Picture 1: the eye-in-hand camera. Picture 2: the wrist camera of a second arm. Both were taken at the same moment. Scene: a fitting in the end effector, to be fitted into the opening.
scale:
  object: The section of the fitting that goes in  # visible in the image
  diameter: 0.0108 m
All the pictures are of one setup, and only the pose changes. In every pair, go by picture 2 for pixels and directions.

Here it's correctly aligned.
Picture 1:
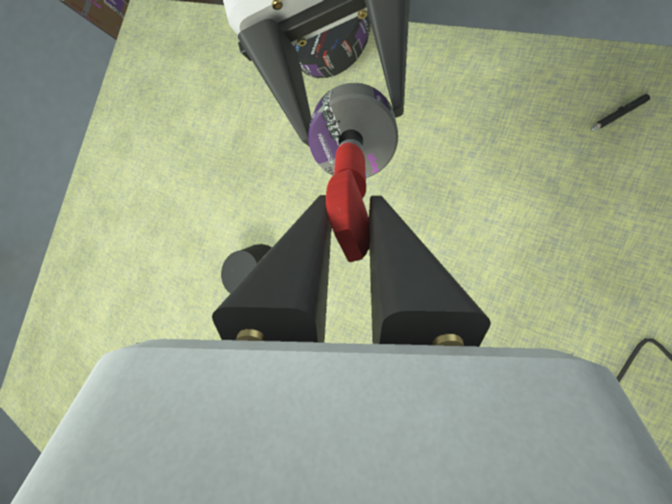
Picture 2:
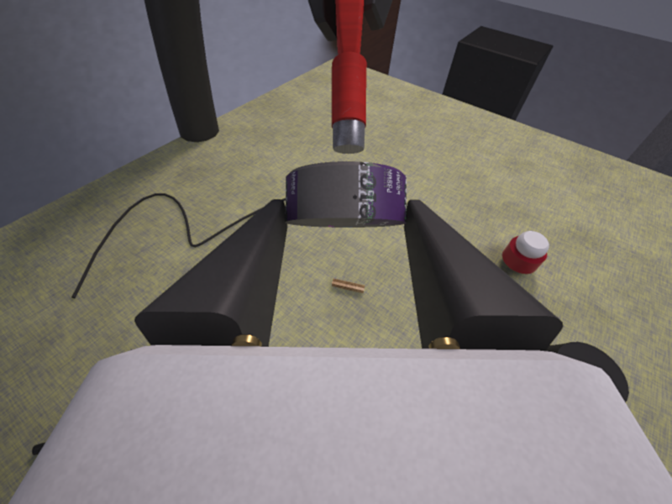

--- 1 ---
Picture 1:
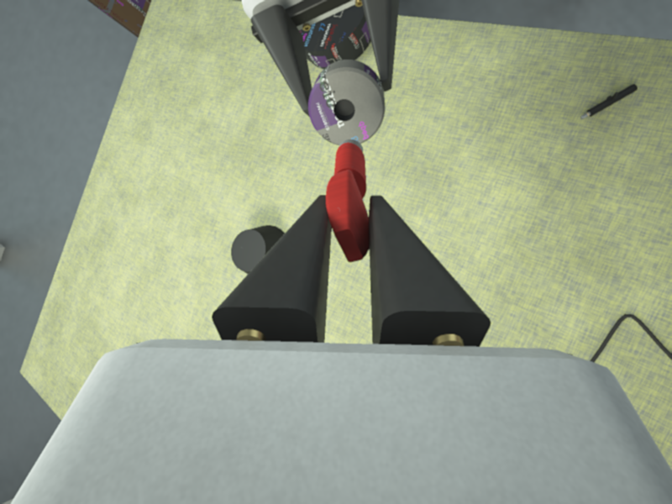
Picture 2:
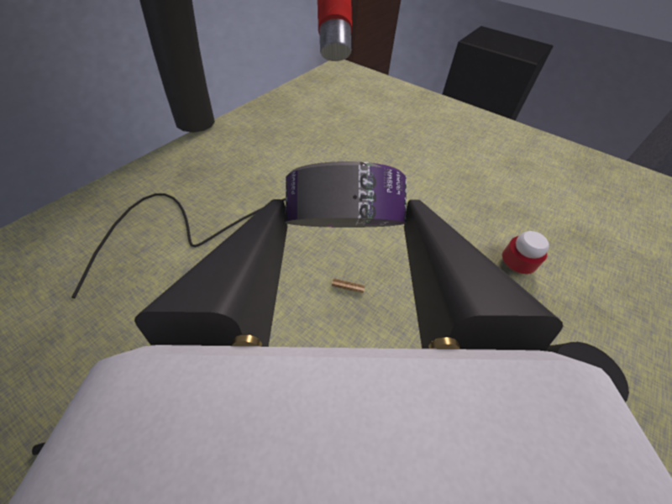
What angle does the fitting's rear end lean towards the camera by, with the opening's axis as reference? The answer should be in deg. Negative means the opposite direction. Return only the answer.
-1
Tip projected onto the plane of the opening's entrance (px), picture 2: (335, 177)
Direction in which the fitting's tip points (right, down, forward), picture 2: [0.03, 1.00, -0.01]
